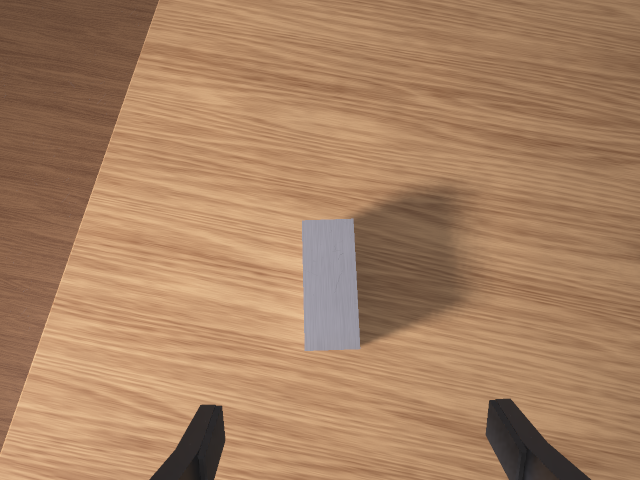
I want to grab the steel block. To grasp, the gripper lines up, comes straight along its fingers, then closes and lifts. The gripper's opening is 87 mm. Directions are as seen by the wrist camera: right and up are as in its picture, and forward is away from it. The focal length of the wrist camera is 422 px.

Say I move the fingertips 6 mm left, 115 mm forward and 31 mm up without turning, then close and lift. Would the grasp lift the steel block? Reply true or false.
true
